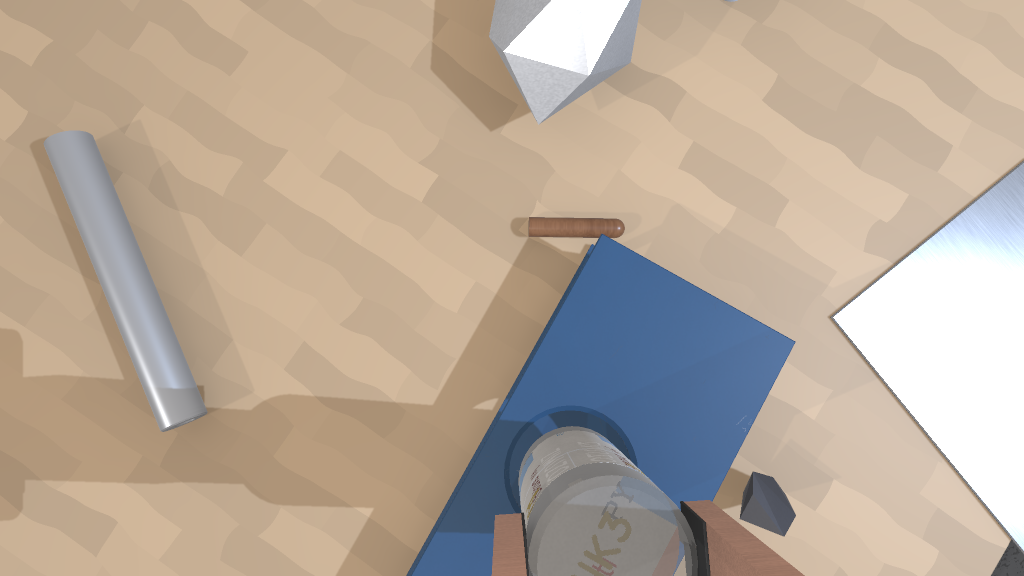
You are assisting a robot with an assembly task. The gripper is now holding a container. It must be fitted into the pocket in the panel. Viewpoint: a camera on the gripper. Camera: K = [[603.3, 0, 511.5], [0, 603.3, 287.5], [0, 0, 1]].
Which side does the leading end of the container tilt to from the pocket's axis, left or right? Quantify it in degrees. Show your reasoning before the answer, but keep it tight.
Leading end at (572, 480)
50 mm back along its center line: (592, 520)
If it were straight, that would be at (591, 520)
The difference has a component of 0.9 px right
At about 3.44 px/mm, that's 0.9 / 3.44 = 0.3 mm
Its tail end leans asin(0.3 / 50) = 0° that way
Answer: 0 degrees
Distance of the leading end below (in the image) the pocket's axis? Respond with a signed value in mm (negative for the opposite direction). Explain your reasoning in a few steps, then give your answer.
Leading end at (572, 480), pocket at (571, 473)
Gap along the axis ≈ 0.3 mm
Pushed straight in, it lands at (572, 479)
Its miss has a component of 6.4 px down in the image
Scale that way ≈ 2.74 px/mm
Offset = 6.4 / 2.74 = 2.3 mm
Answer: 2.3
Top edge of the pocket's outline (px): (570, 410)
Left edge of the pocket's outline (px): (509, 473)
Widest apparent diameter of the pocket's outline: 126 px
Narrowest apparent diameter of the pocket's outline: 123 px
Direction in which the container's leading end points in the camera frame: [-0.02, 0.08, 1.00]
